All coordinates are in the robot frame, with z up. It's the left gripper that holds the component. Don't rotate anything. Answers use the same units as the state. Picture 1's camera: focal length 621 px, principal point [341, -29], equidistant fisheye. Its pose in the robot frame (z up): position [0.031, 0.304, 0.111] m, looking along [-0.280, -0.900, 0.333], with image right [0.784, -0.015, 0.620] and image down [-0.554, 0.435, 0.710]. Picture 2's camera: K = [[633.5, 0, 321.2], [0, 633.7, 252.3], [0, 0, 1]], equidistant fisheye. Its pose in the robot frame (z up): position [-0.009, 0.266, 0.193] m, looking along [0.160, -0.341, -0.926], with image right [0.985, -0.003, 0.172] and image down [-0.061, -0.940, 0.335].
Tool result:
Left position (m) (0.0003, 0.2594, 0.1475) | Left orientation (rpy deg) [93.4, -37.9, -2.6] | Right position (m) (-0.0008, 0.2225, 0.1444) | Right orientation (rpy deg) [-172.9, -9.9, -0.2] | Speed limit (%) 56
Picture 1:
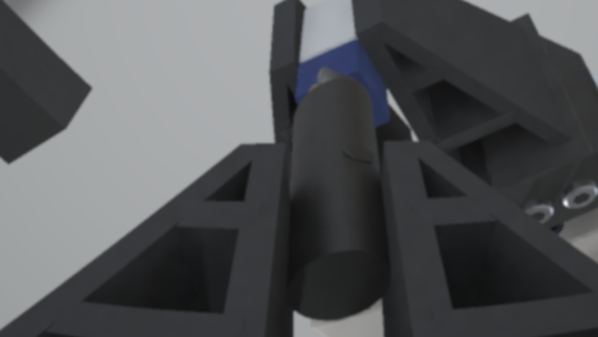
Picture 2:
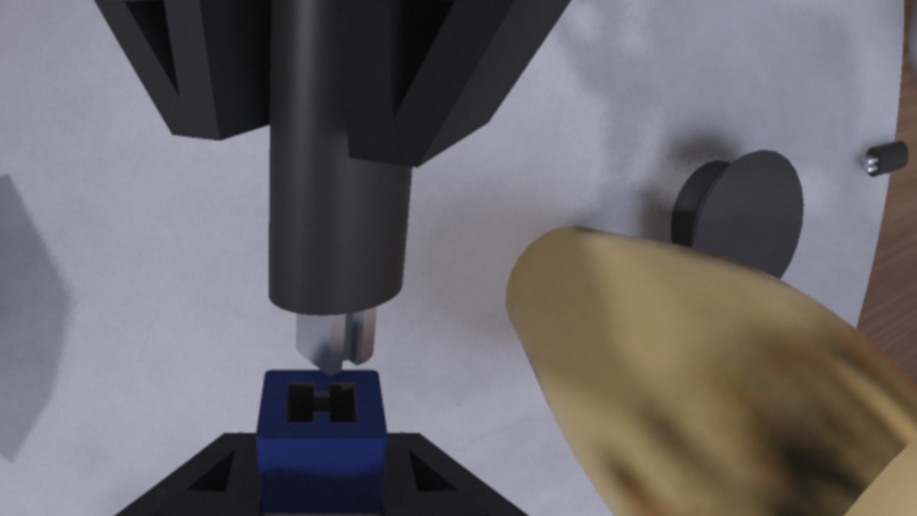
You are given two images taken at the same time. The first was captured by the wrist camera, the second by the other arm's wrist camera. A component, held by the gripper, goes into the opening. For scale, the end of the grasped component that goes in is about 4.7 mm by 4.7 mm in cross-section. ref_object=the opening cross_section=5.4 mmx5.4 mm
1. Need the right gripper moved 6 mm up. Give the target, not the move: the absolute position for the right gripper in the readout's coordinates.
(-0.0008, 0.2225, 0.1504)
